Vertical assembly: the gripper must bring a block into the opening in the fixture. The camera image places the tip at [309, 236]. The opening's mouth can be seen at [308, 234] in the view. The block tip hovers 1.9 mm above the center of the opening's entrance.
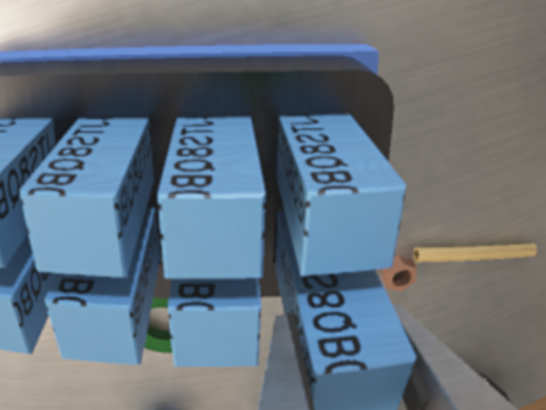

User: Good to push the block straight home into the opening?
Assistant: Yes. It's lined up and straight, so push it straight in.

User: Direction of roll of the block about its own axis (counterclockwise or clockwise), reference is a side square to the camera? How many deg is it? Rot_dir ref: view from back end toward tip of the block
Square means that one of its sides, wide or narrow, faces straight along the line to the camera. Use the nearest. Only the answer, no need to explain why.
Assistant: Clockwise, 18 degrees

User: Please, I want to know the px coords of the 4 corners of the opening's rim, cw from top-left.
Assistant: [275, 206], [344, 202], [337, 259], [273, 263]

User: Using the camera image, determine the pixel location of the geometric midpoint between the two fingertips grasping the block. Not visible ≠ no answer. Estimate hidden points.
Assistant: [336, 320]

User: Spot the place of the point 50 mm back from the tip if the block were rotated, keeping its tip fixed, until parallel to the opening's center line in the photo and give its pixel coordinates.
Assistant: [346, 360]

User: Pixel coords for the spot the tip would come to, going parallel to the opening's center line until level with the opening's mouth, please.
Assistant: [308, 233]
